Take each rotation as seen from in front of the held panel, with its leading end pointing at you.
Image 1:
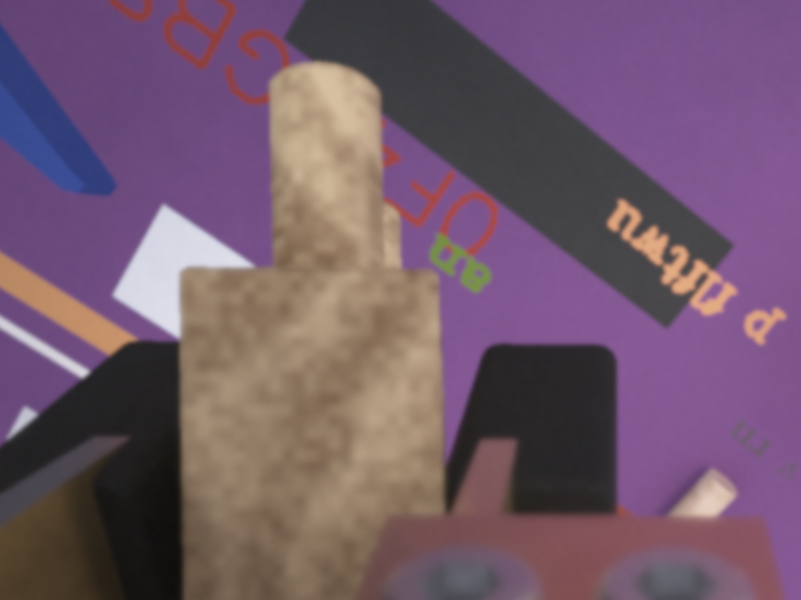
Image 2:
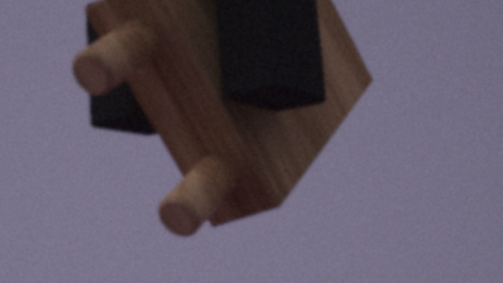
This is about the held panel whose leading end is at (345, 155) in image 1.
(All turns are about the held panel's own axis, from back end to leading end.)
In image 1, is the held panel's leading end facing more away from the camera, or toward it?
away
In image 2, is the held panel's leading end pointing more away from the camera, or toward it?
toward
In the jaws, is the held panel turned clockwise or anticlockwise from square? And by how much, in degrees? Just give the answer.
9° anticlockwise
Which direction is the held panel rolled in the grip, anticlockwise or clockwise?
anticlockwise
